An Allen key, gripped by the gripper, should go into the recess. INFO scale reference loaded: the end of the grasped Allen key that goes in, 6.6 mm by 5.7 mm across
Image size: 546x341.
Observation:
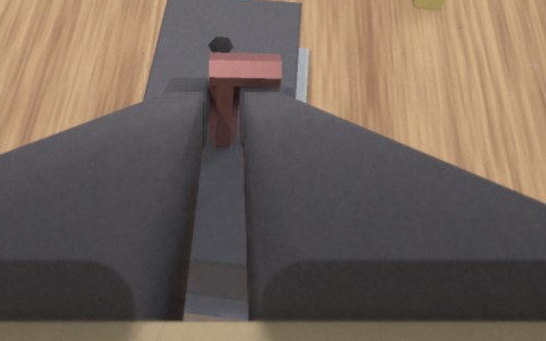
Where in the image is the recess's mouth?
(220, 46)
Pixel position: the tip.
(222, 137)
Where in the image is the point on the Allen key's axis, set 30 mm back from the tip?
(225, 71)
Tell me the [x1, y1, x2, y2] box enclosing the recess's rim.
[208, 36, 233, 55]
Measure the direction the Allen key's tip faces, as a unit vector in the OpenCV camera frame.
[-0.04, 0.57, 0.82]
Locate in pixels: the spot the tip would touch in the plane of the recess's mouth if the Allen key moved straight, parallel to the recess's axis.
(222, 138)
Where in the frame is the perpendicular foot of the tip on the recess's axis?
(220, 45)
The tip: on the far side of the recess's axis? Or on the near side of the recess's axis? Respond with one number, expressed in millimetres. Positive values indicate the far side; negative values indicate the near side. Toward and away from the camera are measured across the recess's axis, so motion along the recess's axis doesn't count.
-27.5
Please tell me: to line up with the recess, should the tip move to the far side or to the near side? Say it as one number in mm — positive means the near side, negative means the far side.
-27.5
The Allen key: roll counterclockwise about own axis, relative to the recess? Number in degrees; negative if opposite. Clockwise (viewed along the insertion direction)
+6.7
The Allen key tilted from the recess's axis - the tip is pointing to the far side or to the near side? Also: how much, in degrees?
far side, 1.3°
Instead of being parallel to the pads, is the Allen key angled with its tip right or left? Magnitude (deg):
left, 2.3°
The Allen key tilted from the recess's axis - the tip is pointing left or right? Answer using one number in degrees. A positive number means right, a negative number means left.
-2.2
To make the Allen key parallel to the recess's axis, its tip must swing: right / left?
right
